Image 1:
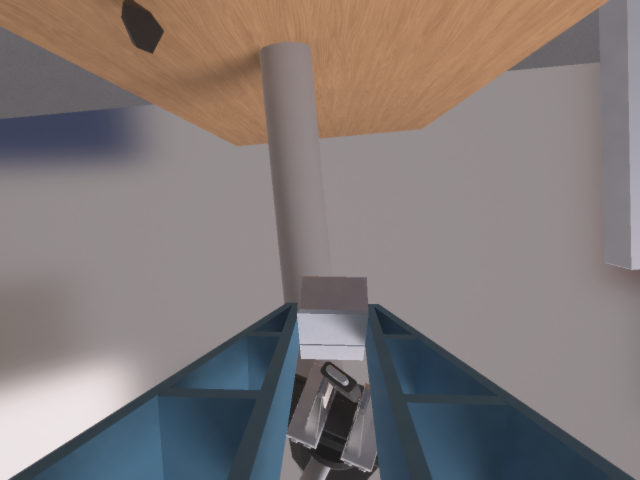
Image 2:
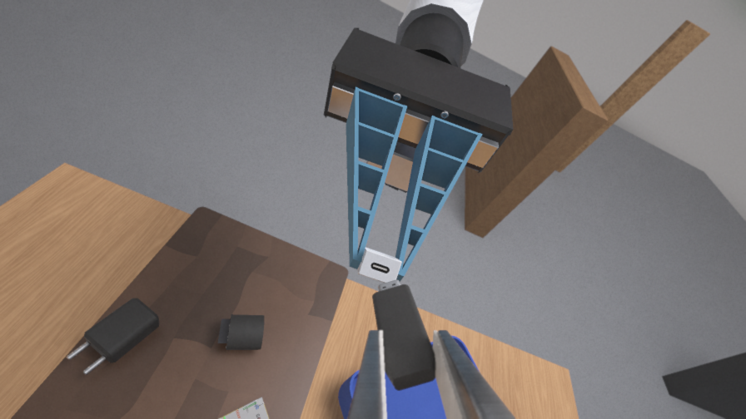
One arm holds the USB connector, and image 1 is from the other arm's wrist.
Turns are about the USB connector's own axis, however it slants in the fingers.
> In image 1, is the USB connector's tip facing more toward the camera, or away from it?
toward
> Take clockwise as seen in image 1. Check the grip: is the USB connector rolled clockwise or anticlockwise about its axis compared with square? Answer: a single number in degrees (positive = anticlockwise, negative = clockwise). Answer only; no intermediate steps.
-15
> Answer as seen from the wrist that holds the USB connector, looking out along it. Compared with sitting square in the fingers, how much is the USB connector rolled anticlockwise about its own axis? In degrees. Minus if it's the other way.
15
